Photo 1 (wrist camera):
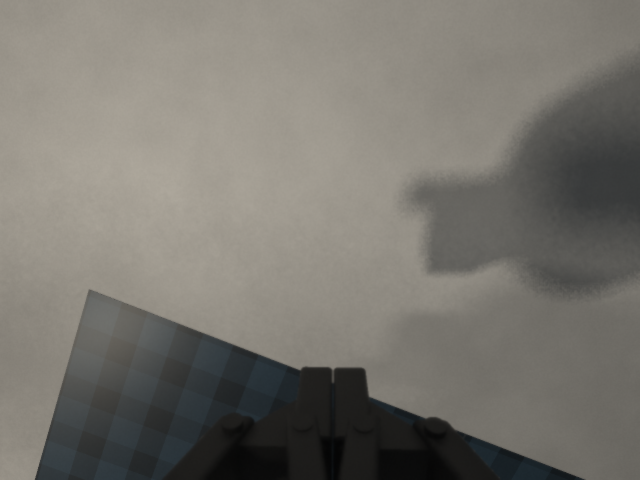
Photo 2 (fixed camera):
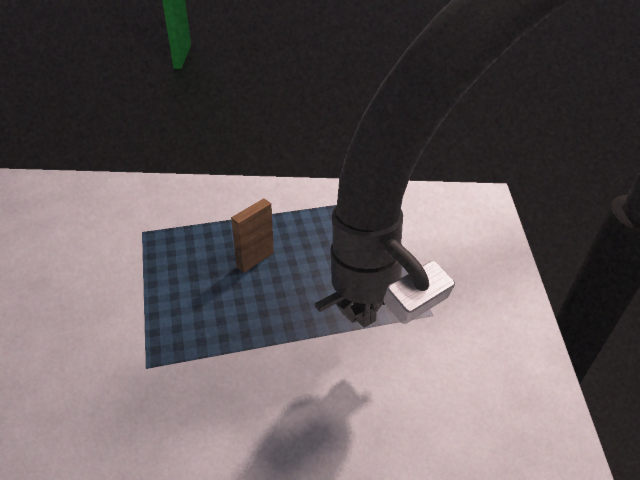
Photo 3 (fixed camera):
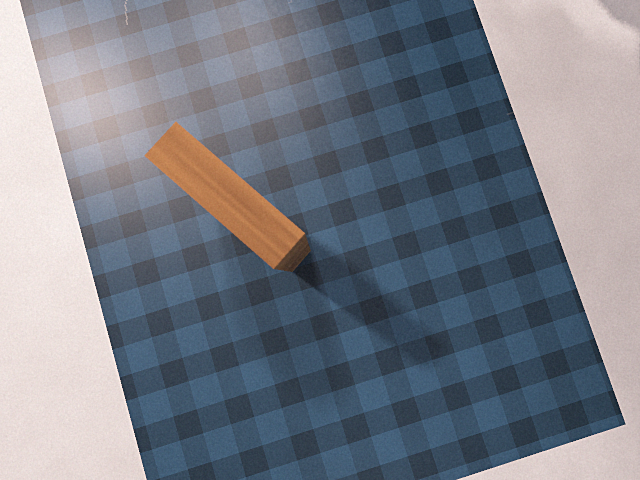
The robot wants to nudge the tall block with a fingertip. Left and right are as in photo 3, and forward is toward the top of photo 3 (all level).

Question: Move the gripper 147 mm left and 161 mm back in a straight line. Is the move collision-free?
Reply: No
